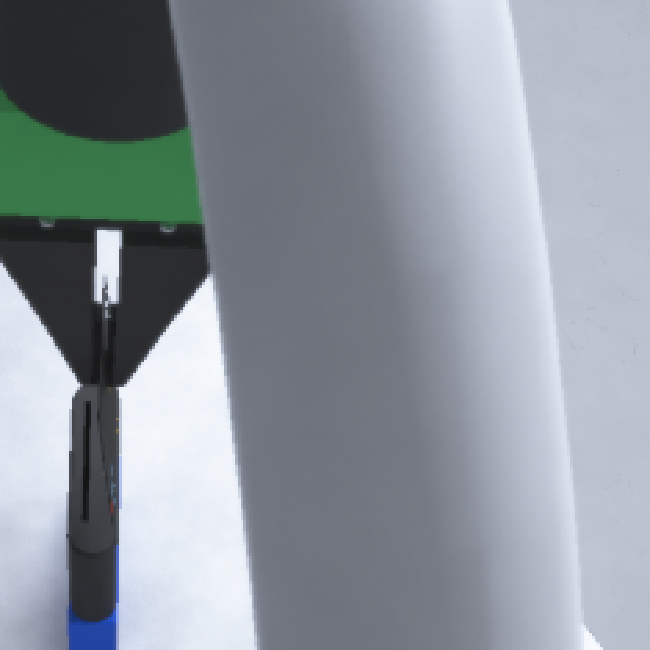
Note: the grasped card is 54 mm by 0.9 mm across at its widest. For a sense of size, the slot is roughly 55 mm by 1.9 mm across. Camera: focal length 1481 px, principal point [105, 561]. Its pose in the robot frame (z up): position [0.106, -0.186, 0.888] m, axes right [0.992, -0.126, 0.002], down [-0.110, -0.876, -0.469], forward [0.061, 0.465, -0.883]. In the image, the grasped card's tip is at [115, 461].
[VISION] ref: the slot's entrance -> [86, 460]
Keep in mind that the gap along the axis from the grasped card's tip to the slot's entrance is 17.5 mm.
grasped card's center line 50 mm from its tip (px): [108, 398]
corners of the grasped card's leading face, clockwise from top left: [116, 401], [119, 401], [114, 523], [111, 522]
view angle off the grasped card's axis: 26 degrees
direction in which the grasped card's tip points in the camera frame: [0.06, 0.38, 0.93]
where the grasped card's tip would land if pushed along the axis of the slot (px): [115, 484]
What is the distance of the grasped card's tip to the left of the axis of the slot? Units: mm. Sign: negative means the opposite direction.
-11
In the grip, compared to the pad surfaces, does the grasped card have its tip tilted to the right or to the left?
right
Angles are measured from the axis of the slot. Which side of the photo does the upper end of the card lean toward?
The left.
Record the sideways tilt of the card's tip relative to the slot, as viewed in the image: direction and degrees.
Right, 4°
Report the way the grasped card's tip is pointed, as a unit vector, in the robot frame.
[0.07, 0.09, -0.99]
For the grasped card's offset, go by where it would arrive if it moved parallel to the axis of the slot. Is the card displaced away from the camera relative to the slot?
No
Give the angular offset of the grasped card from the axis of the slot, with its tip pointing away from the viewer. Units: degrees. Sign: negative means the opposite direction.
6
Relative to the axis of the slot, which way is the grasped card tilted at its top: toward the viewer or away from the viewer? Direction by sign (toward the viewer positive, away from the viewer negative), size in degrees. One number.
6
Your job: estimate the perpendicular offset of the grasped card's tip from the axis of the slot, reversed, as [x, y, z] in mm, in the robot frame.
[-9.9, 12.6, 0.0]
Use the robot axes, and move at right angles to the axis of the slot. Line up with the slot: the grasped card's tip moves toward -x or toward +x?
-x
